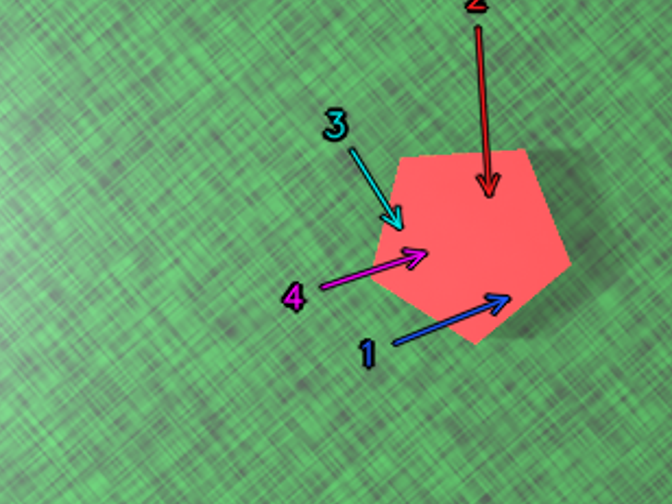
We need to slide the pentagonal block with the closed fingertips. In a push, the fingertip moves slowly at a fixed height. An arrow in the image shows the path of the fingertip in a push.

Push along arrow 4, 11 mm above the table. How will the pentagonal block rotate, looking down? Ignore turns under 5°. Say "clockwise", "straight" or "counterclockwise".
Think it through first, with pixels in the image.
The push goes from (322, 287) to (423, 253).
In the image, it goes mostly right.
The center of mass is at (466, 238).
The push's line passes through the center of mass.
Pushing right, through the center of mass, slides it with almost no turn.
Answer: straight
